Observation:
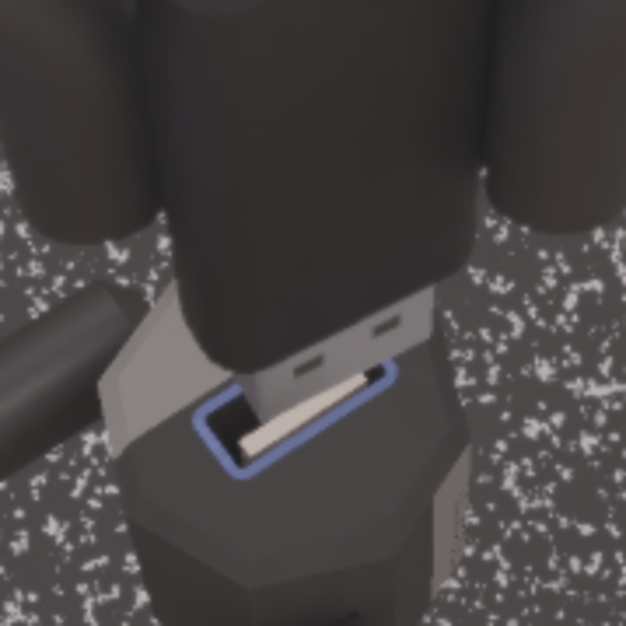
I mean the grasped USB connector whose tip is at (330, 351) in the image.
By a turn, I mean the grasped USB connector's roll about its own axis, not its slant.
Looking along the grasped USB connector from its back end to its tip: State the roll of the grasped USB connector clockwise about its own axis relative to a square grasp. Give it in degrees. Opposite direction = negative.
-28
